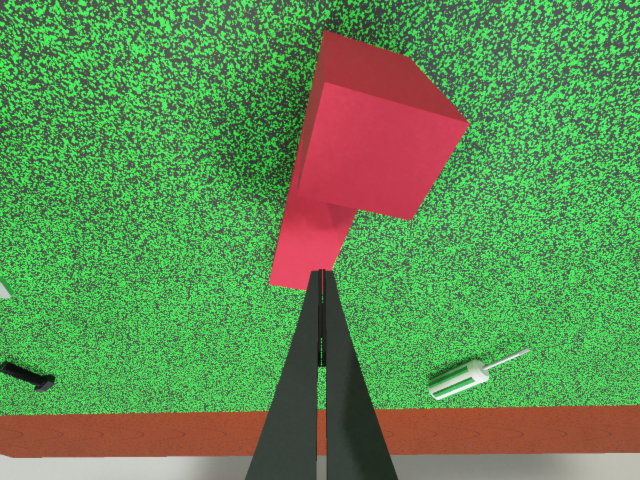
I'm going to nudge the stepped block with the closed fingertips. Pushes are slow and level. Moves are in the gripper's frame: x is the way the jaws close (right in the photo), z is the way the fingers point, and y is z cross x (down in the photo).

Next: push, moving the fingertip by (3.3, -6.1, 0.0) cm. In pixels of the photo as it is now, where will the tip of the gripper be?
(425, 156)

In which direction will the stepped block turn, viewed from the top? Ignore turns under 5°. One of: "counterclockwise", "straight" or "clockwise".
counterclockwise

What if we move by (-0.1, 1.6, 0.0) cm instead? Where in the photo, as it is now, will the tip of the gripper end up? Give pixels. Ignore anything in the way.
(320, 299)
